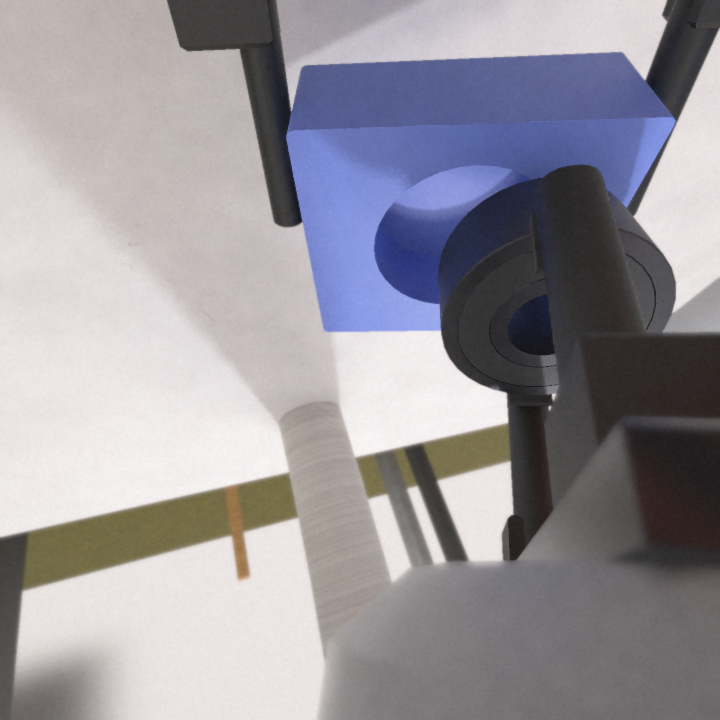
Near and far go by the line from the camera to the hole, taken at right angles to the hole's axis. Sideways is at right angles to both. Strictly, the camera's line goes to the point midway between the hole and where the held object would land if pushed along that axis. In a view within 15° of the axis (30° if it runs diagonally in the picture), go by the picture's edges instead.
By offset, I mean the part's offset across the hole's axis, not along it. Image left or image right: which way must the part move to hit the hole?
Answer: Image left
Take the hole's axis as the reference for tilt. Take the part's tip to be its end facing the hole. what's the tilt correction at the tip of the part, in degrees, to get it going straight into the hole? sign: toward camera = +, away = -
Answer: +13°
